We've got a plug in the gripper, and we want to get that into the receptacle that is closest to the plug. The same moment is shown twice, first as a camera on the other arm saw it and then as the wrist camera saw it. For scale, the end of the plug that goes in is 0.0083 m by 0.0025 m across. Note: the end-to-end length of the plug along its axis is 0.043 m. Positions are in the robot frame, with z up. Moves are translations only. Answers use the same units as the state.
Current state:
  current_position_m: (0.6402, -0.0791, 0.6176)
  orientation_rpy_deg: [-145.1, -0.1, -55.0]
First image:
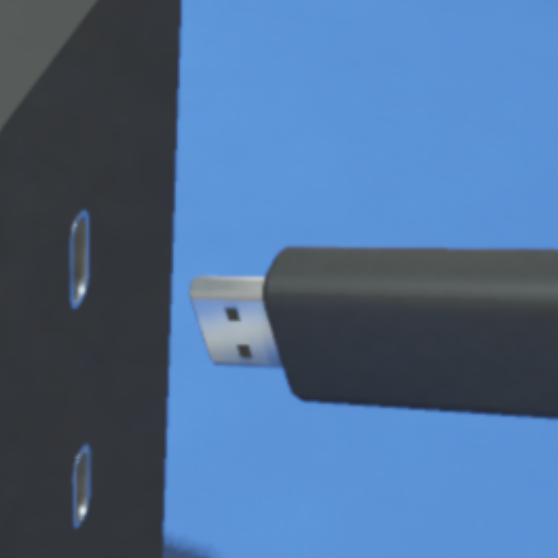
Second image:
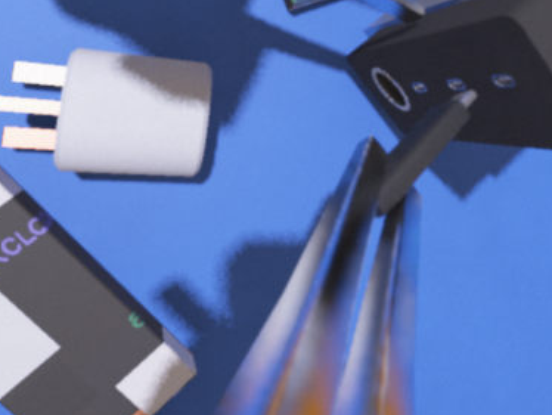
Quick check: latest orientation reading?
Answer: [-145.1, -0.1, -55.0]
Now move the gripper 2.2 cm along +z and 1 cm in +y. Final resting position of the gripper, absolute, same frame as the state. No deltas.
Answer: (0.6402, -0.0691, 0.6396)
